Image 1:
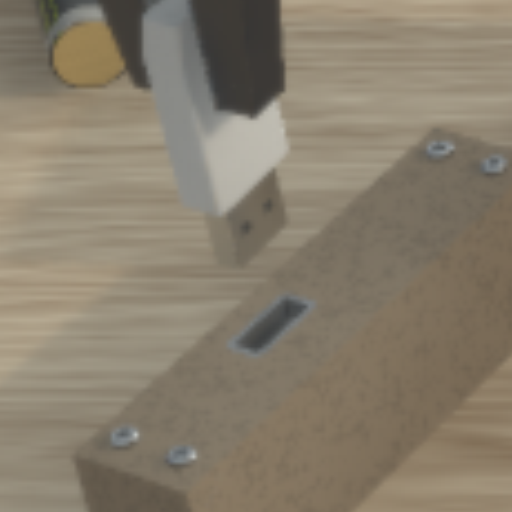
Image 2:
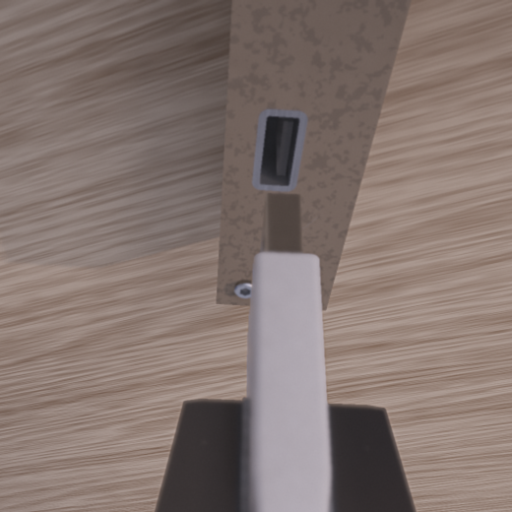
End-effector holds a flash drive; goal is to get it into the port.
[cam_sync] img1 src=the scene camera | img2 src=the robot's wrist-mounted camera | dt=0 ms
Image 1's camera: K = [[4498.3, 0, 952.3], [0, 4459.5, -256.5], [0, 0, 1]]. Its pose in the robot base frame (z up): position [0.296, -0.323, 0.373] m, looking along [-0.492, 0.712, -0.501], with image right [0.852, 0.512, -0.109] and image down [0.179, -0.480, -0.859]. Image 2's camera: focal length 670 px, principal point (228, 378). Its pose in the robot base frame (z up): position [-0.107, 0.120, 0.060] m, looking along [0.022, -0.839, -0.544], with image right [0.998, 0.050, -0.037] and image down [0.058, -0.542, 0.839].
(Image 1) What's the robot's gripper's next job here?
It's lined up and straight, so push it straight in.
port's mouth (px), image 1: (271, 325)
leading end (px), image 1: (252, 243)
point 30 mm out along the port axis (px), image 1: (233, 161)
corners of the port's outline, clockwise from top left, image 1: (233, 345), (284, 298), (309, 305), (258, 352)
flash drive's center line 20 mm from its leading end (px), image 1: (225, 135)
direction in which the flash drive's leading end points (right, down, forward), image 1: [0.12, 0.84, 0.53]
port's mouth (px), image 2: (278, 152)
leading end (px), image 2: (279, 225)
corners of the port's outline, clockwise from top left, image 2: (266, 115), (300, 117), (289, 186), (258, 184)
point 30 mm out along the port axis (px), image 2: (279, 313)
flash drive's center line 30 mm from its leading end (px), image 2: (282, 424)
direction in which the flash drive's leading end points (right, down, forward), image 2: [0.03, -0.85, 0.52]
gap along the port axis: 15.1 mm
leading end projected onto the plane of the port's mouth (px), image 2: (278, 152)
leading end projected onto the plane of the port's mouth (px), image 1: (271, 325)
